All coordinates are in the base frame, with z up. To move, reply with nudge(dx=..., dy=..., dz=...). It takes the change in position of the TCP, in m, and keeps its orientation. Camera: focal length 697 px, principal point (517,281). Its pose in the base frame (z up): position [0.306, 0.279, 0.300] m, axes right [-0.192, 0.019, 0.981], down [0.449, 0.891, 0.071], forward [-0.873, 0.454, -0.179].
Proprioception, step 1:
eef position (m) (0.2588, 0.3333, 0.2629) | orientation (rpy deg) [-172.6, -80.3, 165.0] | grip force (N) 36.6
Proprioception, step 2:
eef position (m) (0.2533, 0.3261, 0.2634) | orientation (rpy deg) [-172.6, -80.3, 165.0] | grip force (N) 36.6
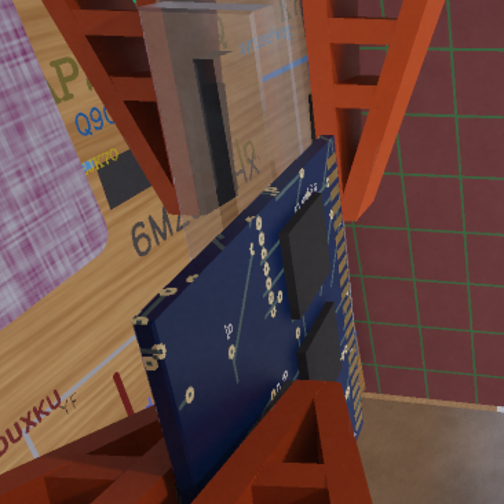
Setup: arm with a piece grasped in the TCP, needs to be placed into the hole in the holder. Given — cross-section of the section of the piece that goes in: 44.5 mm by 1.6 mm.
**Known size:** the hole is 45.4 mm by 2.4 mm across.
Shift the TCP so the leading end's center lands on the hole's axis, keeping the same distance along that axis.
nudge(dx=0.0023, dy=-0.0084, dz=-0.0140)
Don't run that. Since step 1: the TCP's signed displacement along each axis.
(-0.0055, -0.0072, 0.0005)
